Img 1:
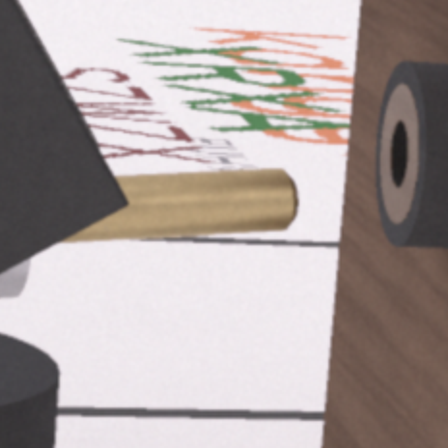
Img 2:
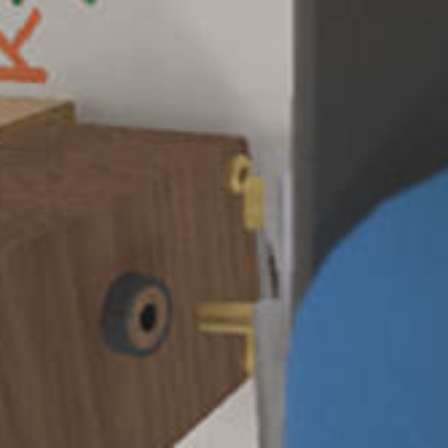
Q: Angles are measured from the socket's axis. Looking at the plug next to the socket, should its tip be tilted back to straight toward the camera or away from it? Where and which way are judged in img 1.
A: Its tip should be tilted back toward the camera.

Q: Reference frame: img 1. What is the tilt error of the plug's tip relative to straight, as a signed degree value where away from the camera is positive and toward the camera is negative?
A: +6°

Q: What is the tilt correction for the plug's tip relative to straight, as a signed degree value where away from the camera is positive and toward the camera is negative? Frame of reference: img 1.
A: -6°

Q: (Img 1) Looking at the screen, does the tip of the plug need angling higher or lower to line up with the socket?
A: Lower

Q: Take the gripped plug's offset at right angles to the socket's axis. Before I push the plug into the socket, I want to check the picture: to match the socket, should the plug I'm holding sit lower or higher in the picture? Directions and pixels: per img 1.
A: higher
